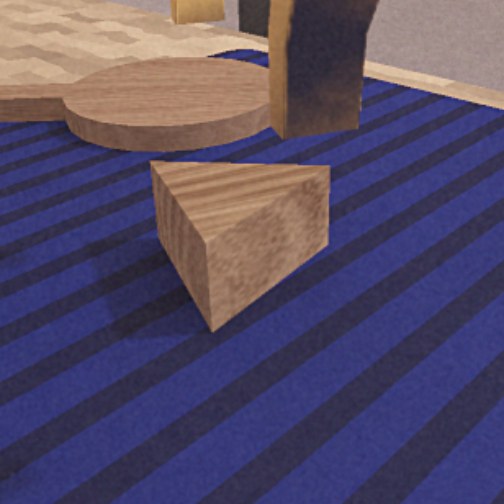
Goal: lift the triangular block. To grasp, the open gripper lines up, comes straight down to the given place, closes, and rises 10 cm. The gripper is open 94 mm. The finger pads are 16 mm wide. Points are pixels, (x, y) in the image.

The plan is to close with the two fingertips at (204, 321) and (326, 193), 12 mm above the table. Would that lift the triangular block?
Yes.
